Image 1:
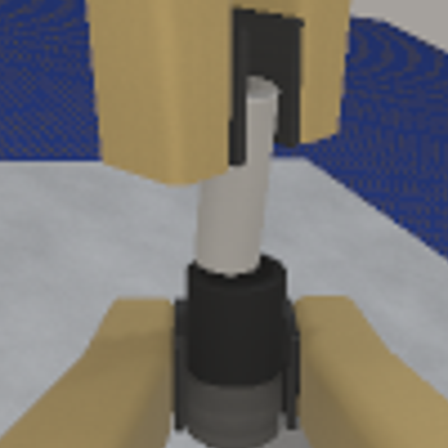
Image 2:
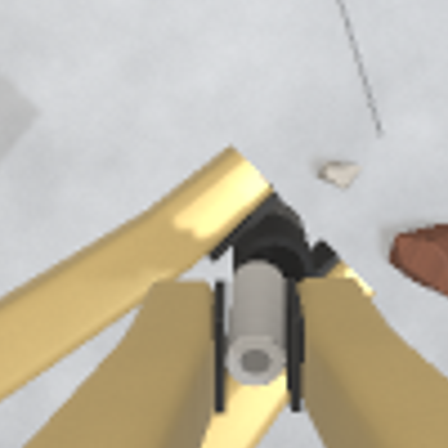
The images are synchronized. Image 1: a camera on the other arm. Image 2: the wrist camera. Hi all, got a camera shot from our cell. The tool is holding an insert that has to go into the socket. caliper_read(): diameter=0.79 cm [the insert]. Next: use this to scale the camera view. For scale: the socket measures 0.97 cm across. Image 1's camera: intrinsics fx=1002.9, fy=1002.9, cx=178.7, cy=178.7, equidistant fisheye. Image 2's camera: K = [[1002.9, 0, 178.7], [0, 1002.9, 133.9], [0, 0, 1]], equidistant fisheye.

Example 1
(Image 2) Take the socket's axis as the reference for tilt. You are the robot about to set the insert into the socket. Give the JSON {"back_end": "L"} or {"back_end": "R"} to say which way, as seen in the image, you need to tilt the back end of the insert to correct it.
{"back_end": "R"}

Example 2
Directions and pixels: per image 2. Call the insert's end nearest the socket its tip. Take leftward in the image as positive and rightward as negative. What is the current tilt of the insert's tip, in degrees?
-3°

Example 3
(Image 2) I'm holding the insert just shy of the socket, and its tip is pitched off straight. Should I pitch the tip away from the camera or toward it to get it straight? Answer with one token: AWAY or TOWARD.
AWAY

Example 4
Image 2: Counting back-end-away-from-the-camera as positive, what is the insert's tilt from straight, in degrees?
8 degrees

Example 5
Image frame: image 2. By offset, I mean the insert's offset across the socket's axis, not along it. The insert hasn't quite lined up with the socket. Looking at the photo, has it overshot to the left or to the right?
It has overshot to the left.

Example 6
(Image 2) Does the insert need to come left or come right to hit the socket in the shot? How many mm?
Right, 2.6 mm
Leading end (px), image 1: (226, 256)
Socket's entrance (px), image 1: (235, 268)
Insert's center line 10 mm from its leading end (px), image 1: (234, 183)
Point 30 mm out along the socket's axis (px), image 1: (237, 27)
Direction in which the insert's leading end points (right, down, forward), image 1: [-0.06, 0.89, 0.45]
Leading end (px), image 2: (258, 285)
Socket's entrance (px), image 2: (274, 275)
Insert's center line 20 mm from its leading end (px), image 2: (255, 354)
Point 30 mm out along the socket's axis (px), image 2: (284, 350)
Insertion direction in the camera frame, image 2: [0.05, -0.17, 0.98]
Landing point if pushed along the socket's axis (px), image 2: (257, 280)
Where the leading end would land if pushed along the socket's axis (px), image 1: (226, 276)
